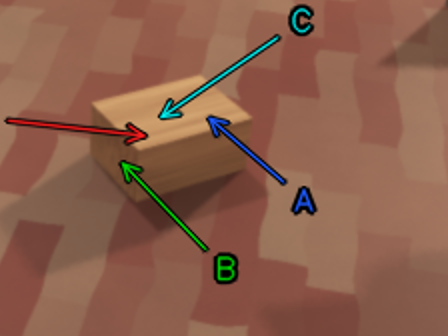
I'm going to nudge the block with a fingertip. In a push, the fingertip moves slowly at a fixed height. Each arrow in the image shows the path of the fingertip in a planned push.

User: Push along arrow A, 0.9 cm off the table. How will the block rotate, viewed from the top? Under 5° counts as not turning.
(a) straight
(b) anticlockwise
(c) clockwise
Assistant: b
